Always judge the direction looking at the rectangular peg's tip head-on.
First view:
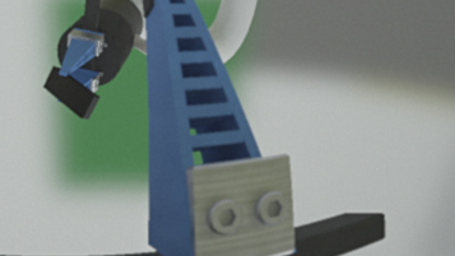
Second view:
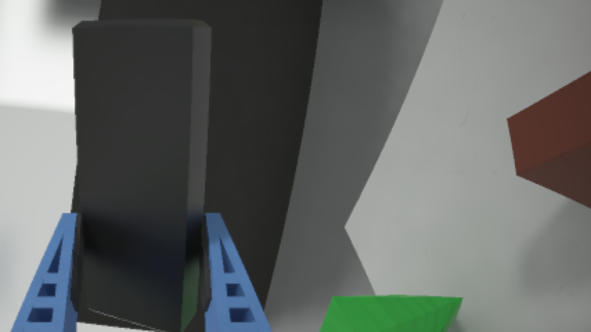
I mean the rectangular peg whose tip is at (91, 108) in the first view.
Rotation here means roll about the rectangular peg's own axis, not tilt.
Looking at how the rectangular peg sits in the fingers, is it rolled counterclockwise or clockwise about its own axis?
Clockwise

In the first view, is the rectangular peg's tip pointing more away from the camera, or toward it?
Toward
